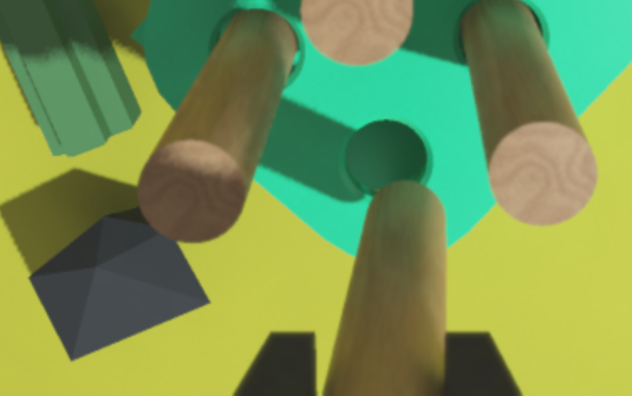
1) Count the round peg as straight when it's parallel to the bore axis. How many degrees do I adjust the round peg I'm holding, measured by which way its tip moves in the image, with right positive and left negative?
-2.2°
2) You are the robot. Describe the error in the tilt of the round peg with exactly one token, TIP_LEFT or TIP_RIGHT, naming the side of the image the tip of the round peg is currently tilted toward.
TIP_RIGHT
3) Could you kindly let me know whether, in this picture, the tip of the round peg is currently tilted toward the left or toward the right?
The tip is tilted toward the right.
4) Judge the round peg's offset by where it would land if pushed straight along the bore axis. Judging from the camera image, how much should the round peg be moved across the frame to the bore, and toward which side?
3 mm toward the left
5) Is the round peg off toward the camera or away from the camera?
away from the camera
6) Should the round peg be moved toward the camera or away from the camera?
toward the camera
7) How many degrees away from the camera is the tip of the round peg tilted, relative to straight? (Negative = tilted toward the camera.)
8.1°
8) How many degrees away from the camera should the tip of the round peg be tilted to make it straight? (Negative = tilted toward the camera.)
-8.1°
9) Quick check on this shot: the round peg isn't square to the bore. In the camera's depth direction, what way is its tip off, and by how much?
Away from the camera, 8.1°
